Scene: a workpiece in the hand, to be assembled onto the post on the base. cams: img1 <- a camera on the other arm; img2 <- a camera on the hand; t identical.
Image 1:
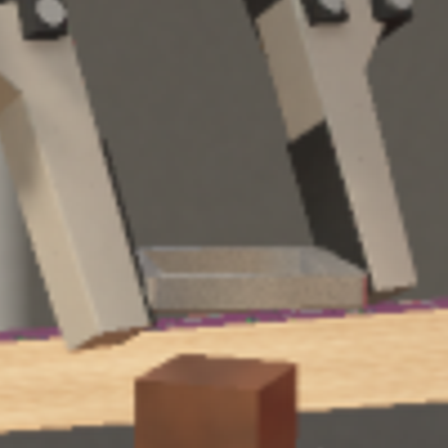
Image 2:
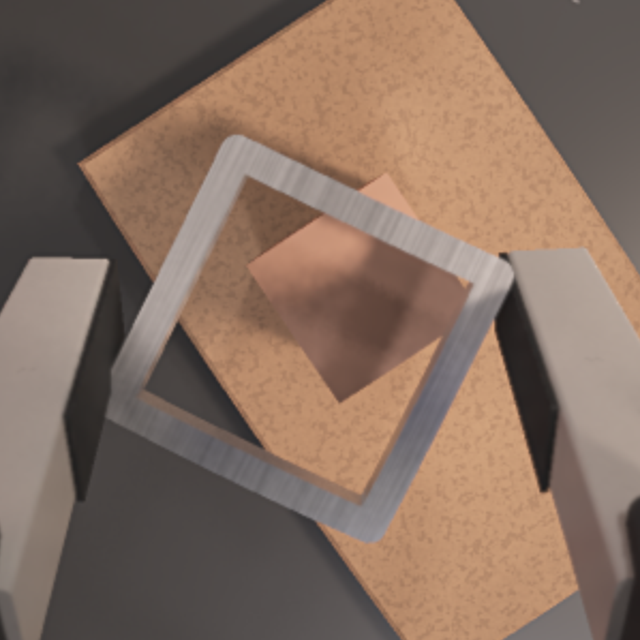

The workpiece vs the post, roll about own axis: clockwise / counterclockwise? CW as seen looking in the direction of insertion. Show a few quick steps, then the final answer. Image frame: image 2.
Across its leading end, its midline runs from [167, 269] to [444, 402]
Matched to the post, that would run from [220, 209] to [390, 462]
So it's rolled about 31° counterclockwise
Final answer: Counterclockwise
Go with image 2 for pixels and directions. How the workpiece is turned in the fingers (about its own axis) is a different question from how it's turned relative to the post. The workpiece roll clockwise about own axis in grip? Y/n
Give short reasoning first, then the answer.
Across its leading end, its midline runs from [167, 269] to [444, 402]
Square in the fingers, that would run from [151, 338] to [460, 333]
So it's rolled about 27° clockwise
Final answer: Yes
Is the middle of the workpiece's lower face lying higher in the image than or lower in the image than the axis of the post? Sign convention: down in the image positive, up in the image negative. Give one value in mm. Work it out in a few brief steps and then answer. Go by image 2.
Leading end at [305, 337], post at [363, 288]
Gap along the axis ≈ 10.9 mm
Pushed straight on, it lands at [305, 327]
Its miss has a component of 38.4 px down in the image
Scale that way ≈ 8.3 px/mm
Offset = 38.4 / 8.3 = 4.6 mm
Final answer: 4.6
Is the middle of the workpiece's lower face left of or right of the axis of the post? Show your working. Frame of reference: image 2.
Leading end at [305, 337], post at [363, 288]
Gap along the axis ≈ 10.9 mm
Pushed straight on, it lands at [305, 327]
Its miss has a component of 57.6 px left
Scale that way ≈ 8.42 px/mm
Offset = 57.6 / 8.42 = 6.8 mm
Final answer: Left
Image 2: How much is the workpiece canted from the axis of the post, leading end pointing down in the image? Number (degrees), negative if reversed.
-1
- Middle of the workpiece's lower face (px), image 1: [235, 292]
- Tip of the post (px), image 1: [217, 370]
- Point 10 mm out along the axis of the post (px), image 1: [218, 307]
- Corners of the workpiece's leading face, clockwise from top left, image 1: [116, 278], [315, 275], [369, 308], [145, 312]
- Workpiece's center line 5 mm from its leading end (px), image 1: [236, 261]
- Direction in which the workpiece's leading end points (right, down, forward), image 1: [0.00, 0.96, 0.29]
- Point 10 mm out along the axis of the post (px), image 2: [367, 295]
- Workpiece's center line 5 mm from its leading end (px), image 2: [303, 343]
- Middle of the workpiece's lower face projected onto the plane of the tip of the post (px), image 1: [234, 359]
